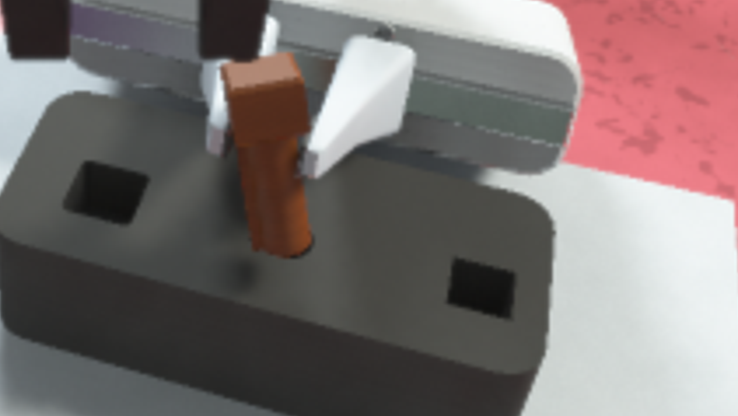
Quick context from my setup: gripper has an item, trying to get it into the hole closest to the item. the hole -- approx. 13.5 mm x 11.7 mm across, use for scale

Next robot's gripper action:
Swing the item's top 15° right and 15° toward the camera, pivoting on its leading end. Turn it 22° clockwise, as seen from its top. Shift the item 9 mm away from the camera. Then slide it straight in.
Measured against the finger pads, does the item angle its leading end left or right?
Right
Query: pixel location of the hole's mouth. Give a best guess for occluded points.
(287, 238)
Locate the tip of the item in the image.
(285, 244)
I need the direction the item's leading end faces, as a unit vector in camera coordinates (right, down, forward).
[0.18, 0.91, 0.37]
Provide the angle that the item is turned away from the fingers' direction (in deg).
100
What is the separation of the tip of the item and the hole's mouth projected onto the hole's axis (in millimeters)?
9
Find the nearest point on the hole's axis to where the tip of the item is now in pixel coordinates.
(291, 211)
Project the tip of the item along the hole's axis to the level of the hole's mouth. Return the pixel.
(281, 270)
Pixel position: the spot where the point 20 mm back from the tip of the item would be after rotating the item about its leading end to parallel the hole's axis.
(296, 178)
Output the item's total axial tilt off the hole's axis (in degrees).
21
